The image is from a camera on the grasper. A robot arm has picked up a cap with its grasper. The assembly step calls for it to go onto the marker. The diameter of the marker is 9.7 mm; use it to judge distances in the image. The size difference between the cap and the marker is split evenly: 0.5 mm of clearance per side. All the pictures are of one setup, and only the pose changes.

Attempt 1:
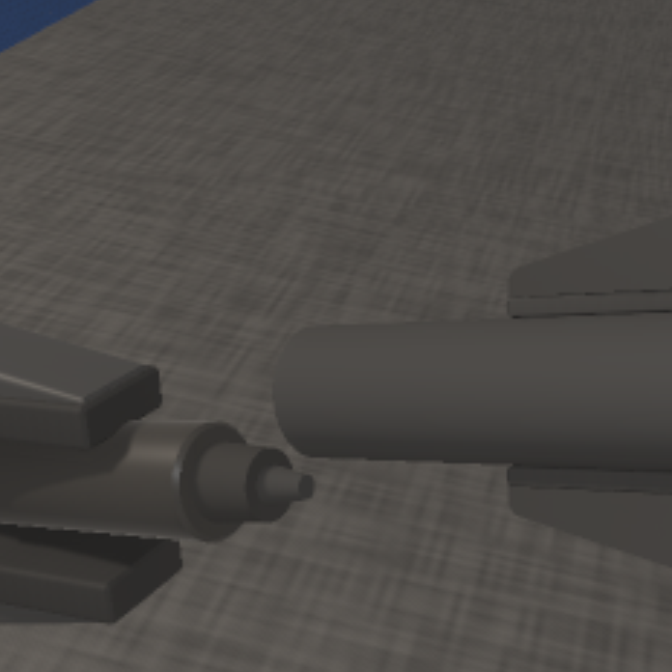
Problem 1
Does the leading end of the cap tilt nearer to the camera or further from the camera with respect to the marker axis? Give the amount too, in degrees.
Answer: 0.0°

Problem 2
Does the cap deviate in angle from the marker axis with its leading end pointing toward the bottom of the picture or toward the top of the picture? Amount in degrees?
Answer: 0.0°
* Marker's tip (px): [306, 486]

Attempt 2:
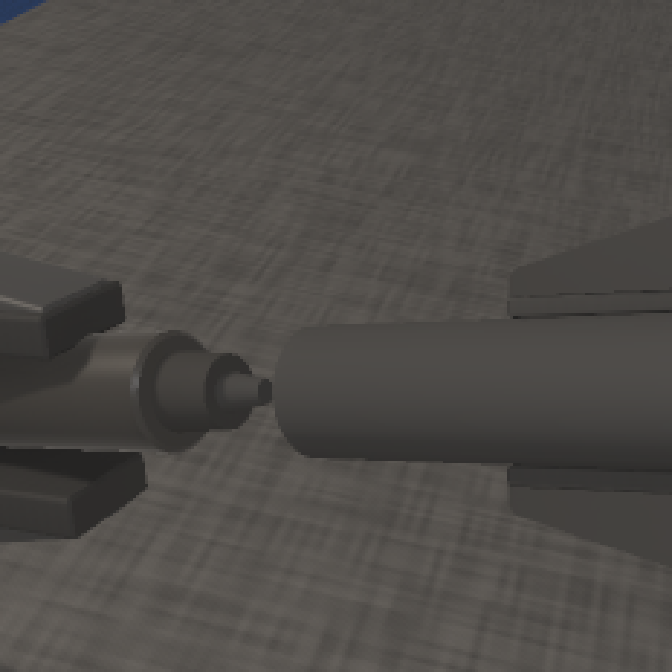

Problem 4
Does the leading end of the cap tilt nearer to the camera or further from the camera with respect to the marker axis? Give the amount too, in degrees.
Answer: 0.0°

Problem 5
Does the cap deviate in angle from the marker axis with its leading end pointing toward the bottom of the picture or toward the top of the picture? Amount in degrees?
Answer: 0.0°
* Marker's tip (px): [265, 391]

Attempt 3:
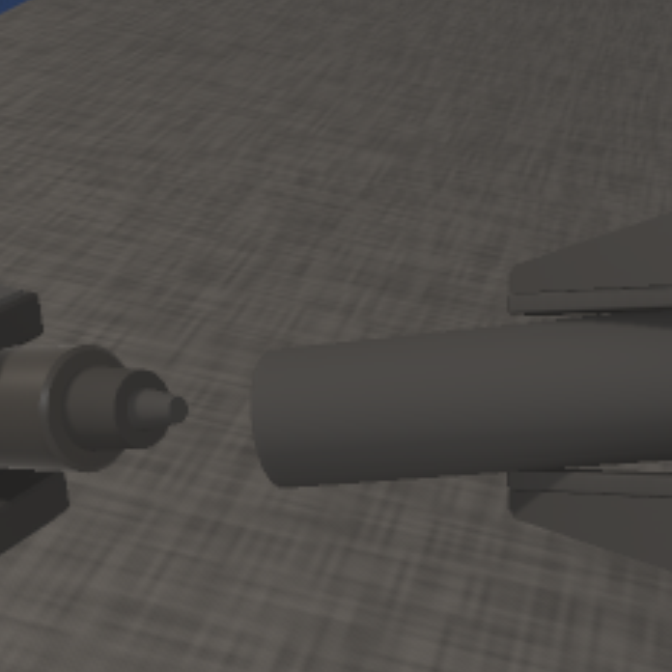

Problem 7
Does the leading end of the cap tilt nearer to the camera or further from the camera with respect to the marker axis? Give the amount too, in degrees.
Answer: 20.9° nearer

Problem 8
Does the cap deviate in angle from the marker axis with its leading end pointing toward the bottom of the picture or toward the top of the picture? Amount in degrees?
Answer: 5.6° down
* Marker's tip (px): [178, 409]

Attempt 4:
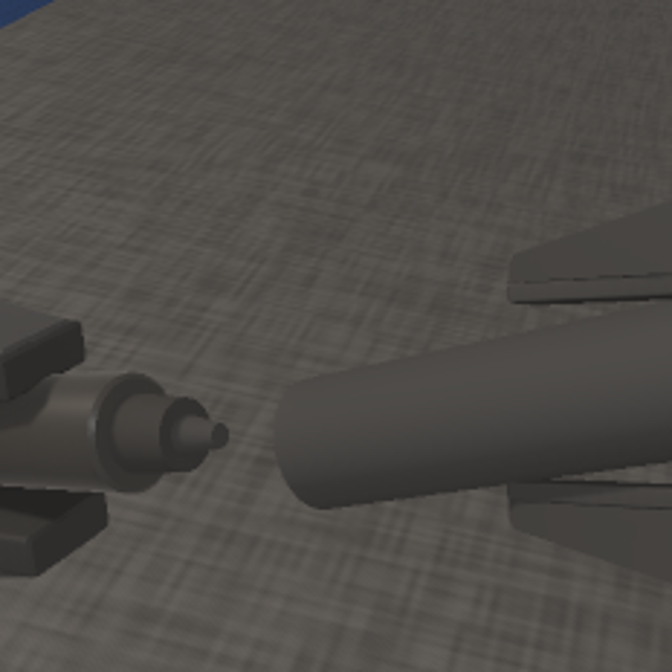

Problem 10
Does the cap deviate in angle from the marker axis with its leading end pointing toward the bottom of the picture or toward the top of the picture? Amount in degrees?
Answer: 9.1° down
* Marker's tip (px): [220, 435]

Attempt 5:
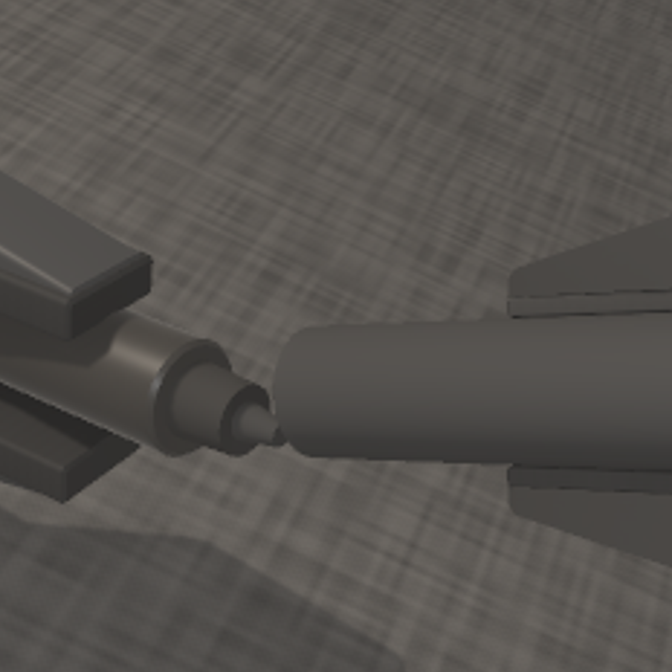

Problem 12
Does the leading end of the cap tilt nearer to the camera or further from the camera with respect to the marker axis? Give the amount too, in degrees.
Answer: 6.5° further

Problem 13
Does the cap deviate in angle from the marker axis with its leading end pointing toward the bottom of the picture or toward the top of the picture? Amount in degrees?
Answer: 15.5° down
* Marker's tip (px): [281, 435]

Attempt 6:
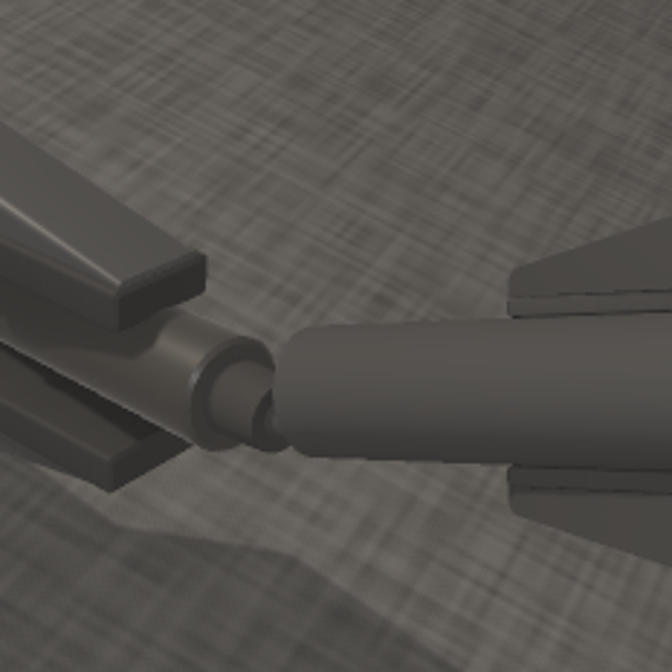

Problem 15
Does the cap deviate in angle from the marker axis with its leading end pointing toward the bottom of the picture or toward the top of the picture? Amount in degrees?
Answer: 18.4° down
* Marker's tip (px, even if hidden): [311, 433]

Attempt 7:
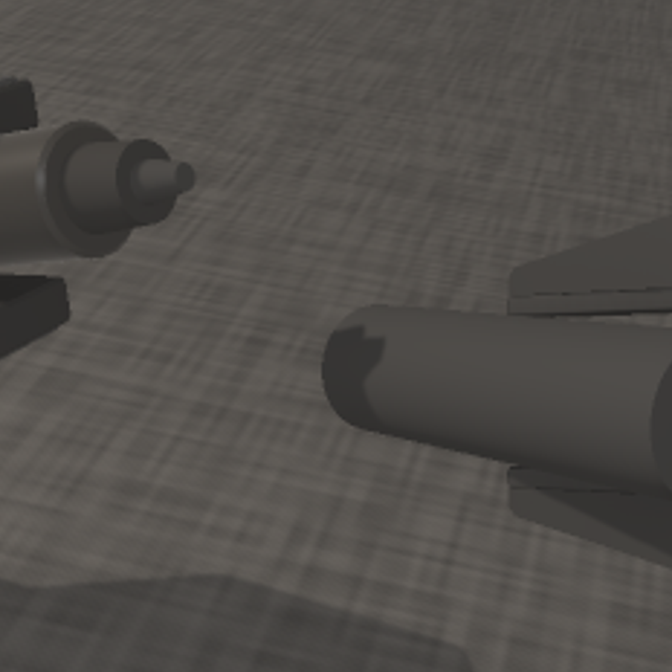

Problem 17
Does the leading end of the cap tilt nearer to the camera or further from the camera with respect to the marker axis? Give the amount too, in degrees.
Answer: 21.6° further

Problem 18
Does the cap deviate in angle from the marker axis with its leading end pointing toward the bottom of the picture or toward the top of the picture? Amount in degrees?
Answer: 3.3° up
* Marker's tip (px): [185, 176]

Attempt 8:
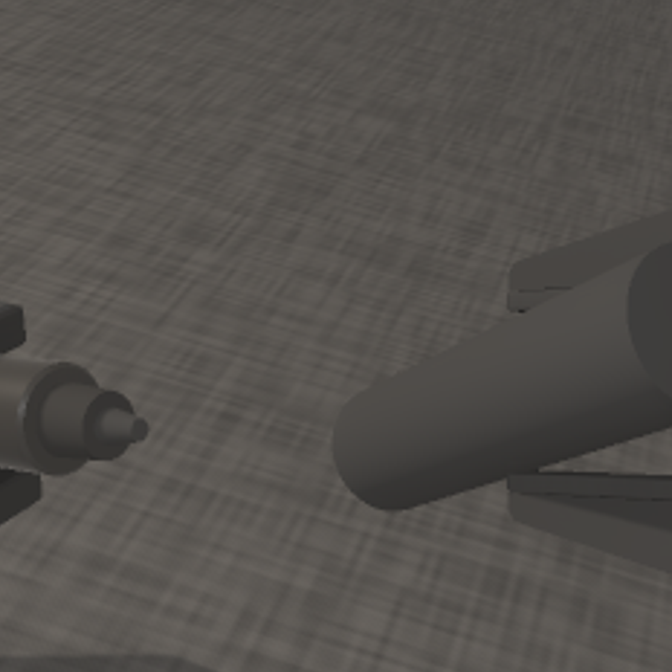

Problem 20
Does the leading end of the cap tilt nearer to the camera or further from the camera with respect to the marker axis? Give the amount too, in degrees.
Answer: 26.3° further

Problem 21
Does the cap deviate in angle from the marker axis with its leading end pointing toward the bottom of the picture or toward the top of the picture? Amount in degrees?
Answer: 14.1° down
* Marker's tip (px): [139, 430]
